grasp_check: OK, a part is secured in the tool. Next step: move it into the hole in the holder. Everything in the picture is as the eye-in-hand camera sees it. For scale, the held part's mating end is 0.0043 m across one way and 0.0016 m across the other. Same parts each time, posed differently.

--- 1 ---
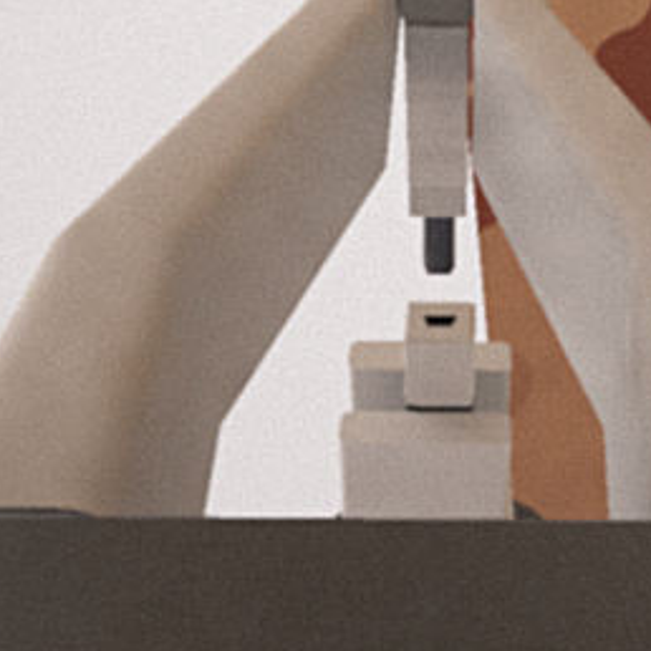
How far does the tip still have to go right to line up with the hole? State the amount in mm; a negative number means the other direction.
0.0
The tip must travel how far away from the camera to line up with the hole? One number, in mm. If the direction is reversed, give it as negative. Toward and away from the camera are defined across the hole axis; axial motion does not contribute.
0.0
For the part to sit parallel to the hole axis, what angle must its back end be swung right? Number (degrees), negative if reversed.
0
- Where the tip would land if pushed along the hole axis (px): (439, 320)

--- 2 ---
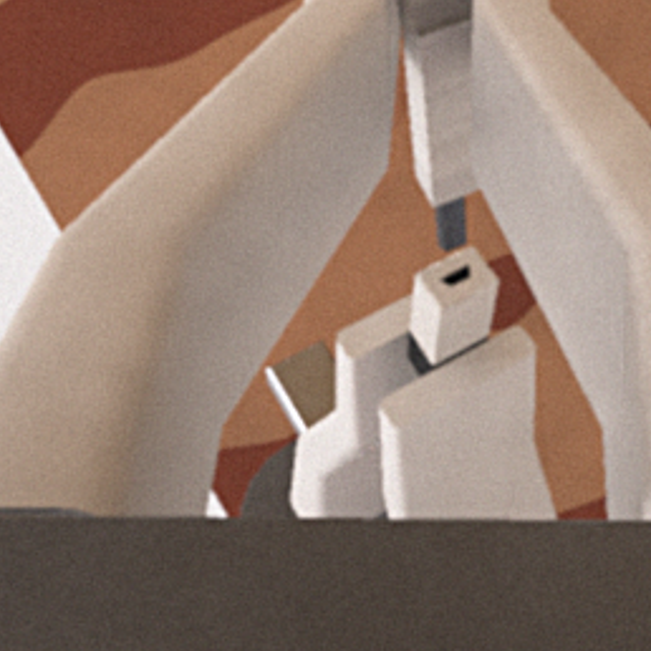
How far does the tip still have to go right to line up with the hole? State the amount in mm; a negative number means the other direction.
+1.0
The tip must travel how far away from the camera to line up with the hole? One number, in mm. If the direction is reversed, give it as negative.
-1.1
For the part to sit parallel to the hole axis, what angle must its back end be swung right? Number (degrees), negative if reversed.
+7
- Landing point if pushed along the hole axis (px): (451, 268)

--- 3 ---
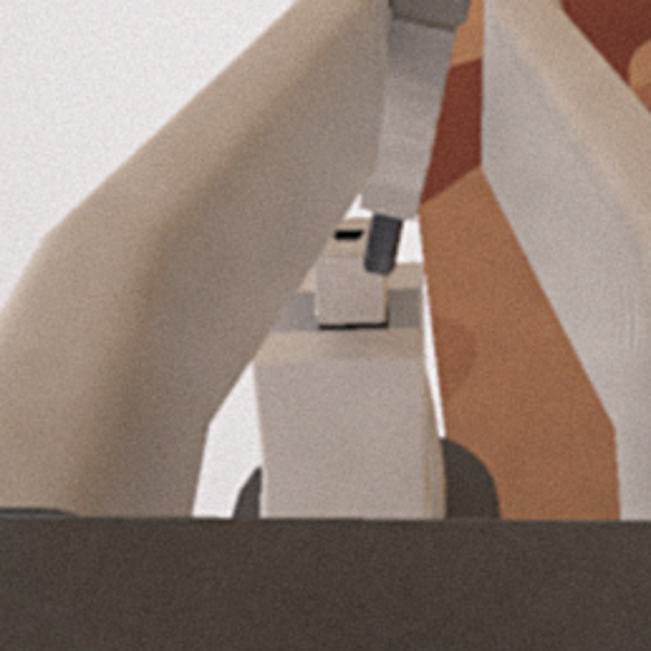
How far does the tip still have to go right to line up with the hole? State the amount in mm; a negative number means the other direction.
-3.6
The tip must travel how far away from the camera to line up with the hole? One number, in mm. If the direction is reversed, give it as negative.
+7.7
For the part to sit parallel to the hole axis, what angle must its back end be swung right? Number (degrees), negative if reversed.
-9
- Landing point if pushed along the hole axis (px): (378, 278)

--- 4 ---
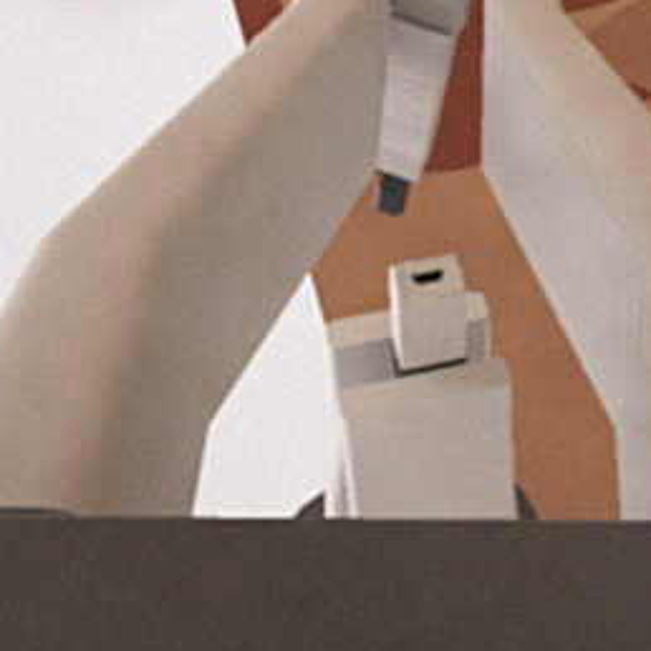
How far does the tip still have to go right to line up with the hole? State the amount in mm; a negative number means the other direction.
+5.1
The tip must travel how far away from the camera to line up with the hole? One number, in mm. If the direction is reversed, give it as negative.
-7.0
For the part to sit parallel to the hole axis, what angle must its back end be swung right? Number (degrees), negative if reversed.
-7
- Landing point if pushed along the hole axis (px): (389, 238)

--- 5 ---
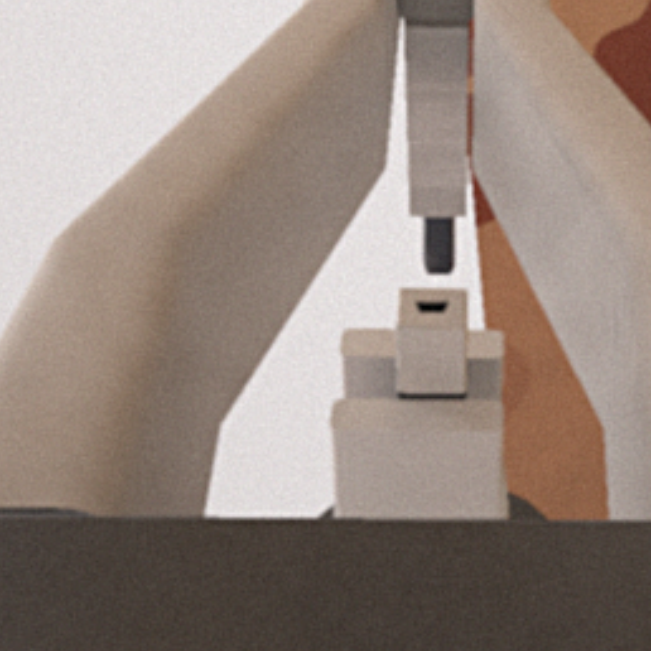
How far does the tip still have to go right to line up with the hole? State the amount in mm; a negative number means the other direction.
-1.1
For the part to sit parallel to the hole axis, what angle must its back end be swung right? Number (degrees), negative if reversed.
0
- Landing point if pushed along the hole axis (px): (439, 306)

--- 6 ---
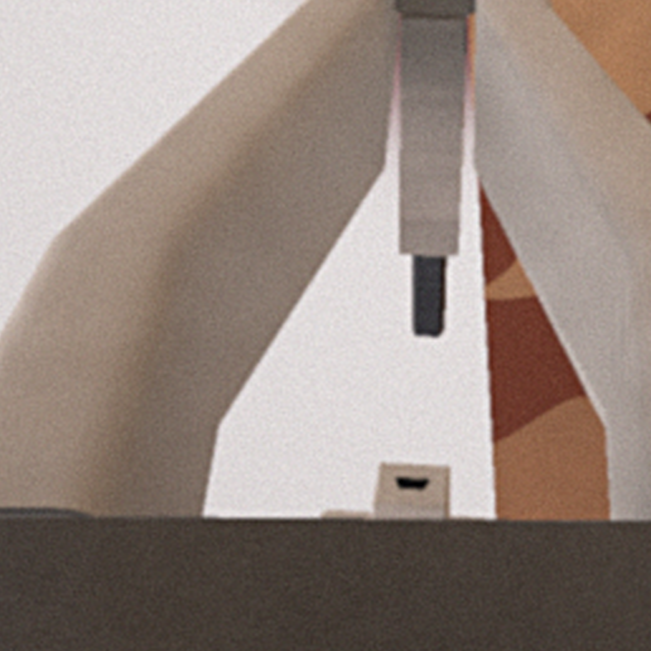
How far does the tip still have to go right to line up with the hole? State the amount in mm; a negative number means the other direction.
-1.9
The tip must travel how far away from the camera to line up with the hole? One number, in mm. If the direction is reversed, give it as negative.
-3.6
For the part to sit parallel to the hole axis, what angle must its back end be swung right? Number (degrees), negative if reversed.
-1
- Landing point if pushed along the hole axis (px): (427, 460)

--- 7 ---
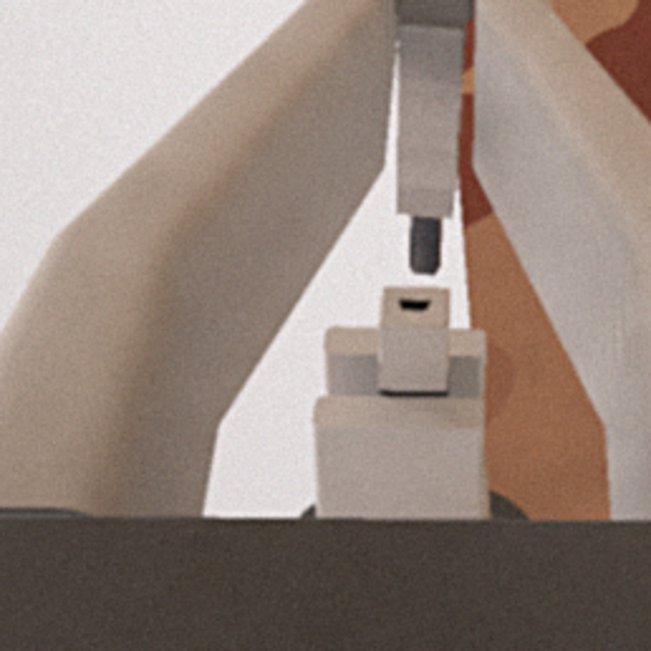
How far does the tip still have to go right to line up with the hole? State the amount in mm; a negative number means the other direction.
-1.3
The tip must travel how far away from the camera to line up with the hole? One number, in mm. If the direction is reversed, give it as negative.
+1.6
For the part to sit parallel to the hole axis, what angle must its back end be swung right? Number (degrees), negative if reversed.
-1
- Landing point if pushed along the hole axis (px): (424, 314)
